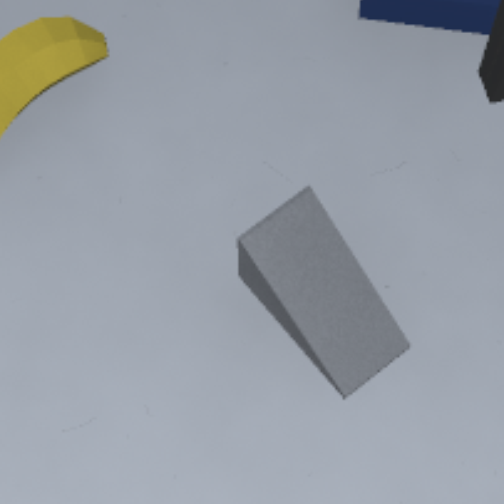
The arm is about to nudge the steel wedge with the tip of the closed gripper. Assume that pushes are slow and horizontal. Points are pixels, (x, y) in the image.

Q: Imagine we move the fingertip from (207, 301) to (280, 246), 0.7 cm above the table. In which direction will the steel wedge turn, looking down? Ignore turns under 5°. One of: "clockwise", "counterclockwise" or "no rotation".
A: clockwise
